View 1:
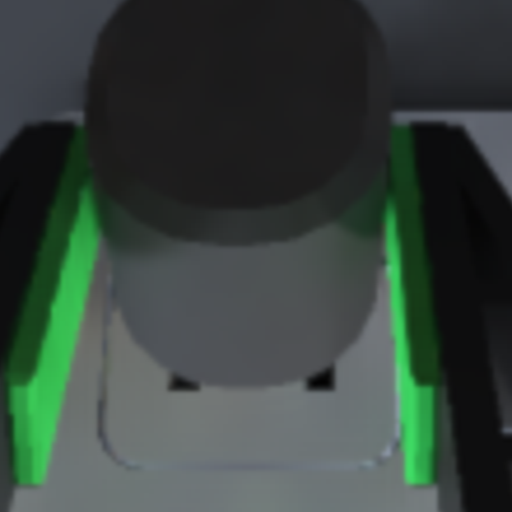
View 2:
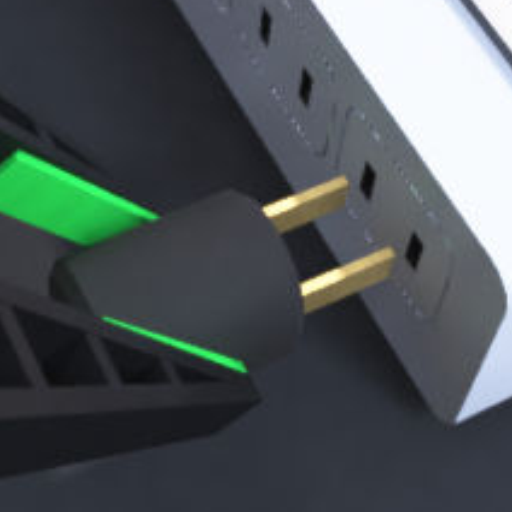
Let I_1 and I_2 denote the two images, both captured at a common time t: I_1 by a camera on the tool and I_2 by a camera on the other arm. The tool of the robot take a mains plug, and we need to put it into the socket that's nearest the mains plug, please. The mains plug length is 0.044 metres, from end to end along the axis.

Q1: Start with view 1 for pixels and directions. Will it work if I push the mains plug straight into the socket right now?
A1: Yes. It's lined up and straight, so slide it straight in.

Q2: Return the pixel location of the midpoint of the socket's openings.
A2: (252, 353)

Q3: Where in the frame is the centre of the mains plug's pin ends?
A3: (252, 336)

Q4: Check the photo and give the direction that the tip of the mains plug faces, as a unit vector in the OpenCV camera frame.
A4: [-0.01, 0.59, 0.81]

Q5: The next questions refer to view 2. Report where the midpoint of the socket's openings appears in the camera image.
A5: (390, 216)

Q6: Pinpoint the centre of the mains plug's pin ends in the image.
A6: (368, 225)

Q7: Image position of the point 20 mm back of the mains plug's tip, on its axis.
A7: (241, 279)

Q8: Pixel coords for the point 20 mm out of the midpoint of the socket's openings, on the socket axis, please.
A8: (265, 270)

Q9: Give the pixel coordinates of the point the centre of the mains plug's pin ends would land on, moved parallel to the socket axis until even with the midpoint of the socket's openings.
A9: (390, 215)

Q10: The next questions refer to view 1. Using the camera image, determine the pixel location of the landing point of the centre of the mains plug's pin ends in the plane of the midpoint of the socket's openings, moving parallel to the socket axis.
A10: (253, 352)

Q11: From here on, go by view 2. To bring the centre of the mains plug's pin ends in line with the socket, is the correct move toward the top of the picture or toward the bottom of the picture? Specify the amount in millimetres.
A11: 0.0 mm
